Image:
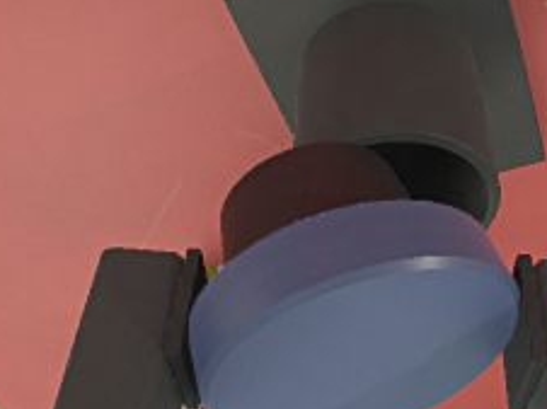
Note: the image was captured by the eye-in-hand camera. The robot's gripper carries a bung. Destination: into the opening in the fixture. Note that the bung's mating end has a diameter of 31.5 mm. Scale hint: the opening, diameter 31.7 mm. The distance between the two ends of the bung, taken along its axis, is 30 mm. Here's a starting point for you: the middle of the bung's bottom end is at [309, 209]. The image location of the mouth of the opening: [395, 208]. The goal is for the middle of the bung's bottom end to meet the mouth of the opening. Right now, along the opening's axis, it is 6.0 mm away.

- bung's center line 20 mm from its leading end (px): [347, 311]
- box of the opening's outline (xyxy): [300, 141, 488, 263]
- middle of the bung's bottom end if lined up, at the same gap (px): [396, 236]
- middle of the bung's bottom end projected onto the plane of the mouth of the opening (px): [311, 181]
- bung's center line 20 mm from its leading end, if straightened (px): [303, 317]
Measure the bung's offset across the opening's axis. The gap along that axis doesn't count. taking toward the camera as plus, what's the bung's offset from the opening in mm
+7 mm
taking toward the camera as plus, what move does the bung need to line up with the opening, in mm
-7 mm
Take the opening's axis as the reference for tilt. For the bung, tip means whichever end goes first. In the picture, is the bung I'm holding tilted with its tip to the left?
Yes
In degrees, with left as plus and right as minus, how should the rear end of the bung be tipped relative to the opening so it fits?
+17.3°
